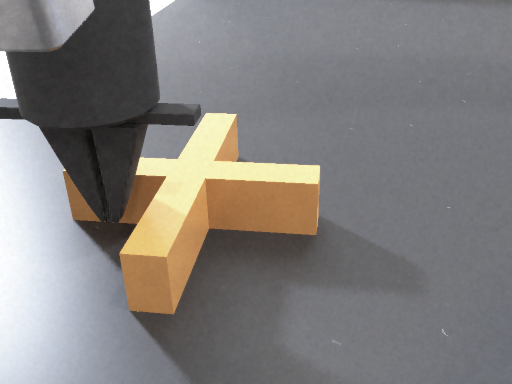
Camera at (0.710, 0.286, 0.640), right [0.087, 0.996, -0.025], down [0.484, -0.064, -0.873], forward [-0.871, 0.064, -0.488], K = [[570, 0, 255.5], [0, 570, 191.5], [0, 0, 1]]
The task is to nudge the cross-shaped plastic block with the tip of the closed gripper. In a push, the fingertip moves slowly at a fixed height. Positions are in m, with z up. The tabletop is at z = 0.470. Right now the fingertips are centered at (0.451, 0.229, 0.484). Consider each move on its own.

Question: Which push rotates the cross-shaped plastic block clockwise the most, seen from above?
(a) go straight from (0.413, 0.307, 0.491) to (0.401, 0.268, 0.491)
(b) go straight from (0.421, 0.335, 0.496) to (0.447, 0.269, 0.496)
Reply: (b)

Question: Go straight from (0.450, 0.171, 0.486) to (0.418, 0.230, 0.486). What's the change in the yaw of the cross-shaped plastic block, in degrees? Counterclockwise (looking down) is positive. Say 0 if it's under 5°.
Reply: -15

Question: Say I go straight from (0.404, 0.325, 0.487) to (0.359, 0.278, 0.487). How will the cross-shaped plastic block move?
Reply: It slides, and turns counterclockwise by about 20° (seen from above).

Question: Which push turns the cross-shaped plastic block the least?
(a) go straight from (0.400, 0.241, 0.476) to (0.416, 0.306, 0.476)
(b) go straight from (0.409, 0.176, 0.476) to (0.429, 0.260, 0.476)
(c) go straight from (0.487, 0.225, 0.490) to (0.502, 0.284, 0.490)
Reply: (b)

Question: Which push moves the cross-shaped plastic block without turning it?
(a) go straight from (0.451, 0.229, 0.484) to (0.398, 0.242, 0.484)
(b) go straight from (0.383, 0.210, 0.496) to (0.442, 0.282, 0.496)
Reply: (b)

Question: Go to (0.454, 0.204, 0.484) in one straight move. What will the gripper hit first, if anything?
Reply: Nothing

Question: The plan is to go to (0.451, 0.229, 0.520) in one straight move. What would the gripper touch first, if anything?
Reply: Nothing
